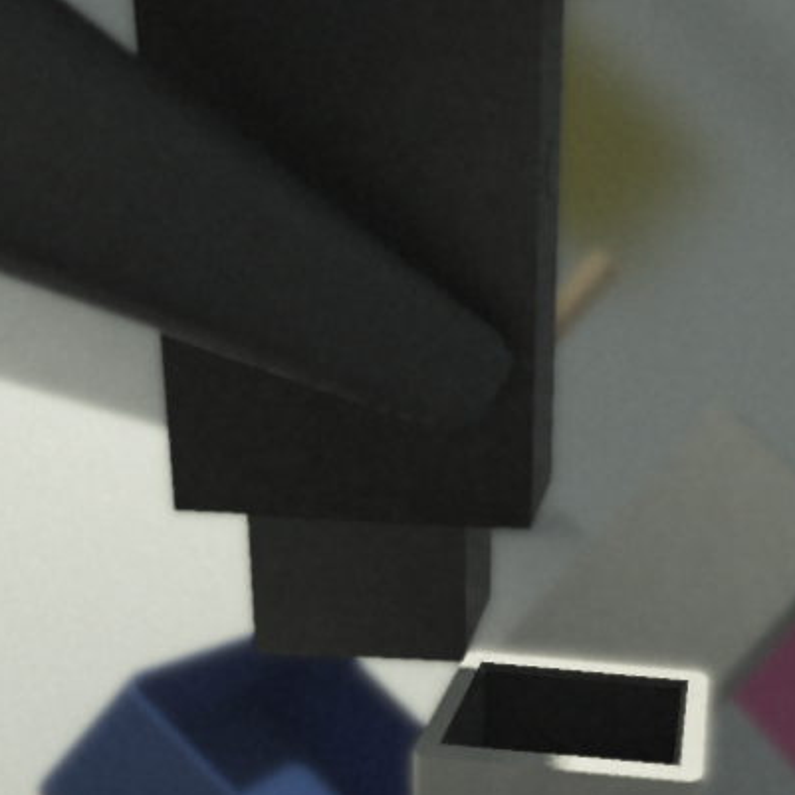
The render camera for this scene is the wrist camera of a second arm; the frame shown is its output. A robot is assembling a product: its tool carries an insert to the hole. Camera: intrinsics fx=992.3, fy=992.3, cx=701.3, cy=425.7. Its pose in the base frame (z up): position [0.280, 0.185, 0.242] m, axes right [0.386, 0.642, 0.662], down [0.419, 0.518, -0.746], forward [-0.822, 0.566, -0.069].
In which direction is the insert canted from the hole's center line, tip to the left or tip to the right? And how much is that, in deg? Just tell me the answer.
Right, 1.0°
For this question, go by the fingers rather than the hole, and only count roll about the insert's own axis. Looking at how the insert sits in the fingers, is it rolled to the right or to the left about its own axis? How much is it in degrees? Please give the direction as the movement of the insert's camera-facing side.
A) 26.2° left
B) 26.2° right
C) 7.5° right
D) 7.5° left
A
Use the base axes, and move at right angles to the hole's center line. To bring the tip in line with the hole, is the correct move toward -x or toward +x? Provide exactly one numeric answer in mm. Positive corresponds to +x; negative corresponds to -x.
8.4
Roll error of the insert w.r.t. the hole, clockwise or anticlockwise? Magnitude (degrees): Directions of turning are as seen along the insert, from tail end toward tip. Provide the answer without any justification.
Anticlockwise, 3.0°
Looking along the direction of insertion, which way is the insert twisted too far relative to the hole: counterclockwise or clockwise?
counterclockwise
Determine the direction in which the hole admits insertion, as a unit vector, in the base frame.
[0.16, 0.59, -0.79]
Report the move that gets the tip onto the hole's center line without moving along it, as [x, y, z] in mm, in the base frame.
[8.4, 8.5, 8.0]
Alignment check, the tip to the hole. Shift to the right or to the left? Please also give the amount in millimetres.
Right, 13.1 mm
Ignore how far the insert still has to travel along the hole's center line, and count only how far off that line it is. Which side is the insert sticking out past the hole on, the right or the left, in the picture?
left
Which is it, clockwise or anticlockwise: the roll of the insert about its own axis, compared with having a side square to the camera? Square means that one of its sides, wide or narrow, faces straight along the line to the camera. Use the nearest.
Clockwise
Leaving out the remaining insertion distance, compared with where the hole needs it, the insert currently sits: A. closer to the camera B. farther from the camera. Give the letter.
B
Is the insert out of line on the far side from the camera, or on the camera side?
On the far side from the camera, 5.9 mm.
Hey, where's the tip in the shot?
(380, 628)
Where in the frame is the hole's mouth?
(573, 709)
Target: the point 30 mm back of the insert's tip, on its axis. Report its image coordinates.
(370, 189)
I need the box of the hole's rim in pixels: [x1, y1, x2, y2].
[448, 665, 682, 761]
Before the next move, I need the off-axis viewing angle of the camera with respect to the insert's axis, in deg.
63.4°
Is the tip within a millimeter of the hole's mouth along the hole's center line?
No
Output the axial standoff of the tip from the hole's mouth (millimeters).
3.4 mm
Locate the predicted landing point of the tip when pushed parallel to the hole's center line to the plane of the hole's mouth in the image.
(381, 671)
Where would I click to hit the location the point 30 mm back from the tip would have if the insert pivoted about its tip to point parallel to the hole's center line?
(379, 189)
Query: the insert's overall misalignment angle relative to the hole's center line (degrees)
1.0°
